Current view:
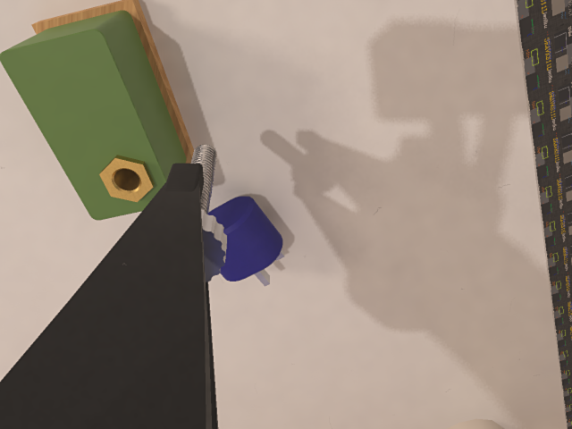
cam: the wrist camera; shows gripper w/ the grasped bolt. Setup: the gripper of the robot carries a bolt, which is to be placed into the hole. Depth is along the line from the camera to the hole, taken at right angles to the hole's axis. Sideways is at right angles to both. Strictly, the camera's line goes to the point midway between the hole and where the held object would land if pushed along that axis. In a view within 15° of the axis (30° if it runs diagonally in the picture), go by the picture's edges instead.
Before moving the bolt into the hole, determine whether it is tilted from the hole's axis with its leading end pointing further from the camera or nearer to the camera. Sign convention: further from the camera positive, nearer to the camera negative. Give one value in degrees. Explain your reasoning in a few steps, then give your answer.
If it were straight, the bolt would be seen about 27° from end-on
It's seen about 27° from end-on
Its tail end leans 27 - 27 = 0°
So: 0

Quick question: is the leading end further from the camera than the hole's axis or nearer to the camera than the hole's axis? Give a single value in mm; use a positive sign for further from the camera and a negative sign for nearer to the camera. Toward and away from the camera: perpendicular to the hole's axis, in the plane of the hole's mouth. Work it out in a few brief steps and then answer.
Leading end at (205, 154), hole at (126, 180)
Gap along the axis ≈ 12.3 mm
Pushed straight in, it lands at (208, 142)
Its miss has a component of 65.2 px nearer to the camera
Scale that way ≈ 1.94 px/mm
Offset = 65.2 / 1.94 = 33.6 mm
So: -33.6
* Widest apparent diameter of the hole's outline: 27 px
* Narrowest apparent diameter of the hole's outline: 21 px
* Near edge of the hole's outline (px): (129, 170)
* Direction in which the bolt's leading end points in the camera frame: [-0.06, -0.56, 0.82]
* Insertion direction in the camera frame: [-0.06, -0.56, 0.82]
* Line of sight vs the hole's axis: 34°
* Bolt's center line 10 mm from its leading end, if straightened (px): (203, 165)
